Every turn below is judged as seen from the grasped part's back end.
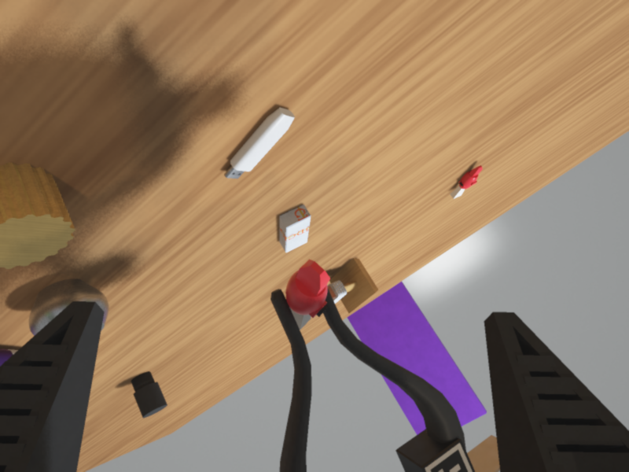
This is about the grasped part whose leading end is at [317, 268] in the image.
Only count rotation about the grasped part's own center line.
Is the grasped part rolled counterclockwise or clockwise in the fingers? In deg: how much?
clockwise, 18°
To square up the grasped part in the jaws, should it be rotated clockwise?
no
